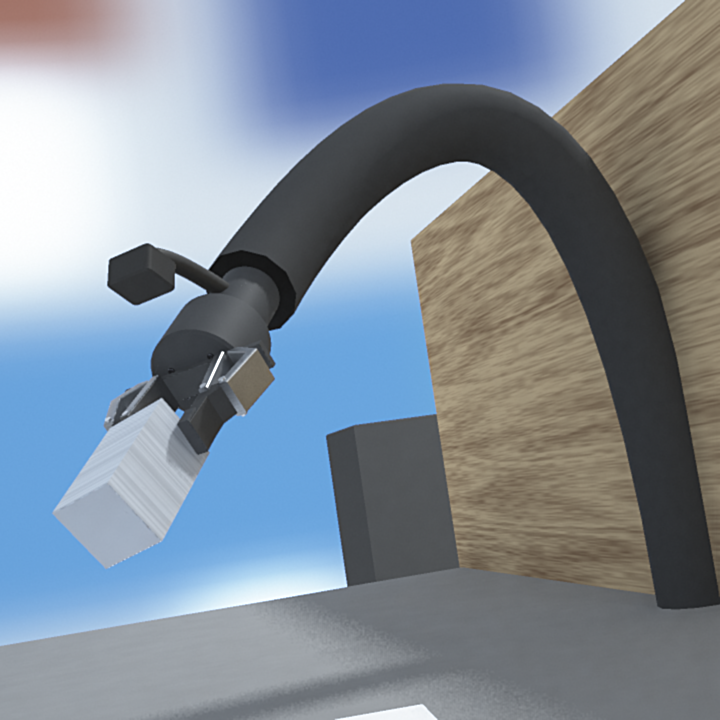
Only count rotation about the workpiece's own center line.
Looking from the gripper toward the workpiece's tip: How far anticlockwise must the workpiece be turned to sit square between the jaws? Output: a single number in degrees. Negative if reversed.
9
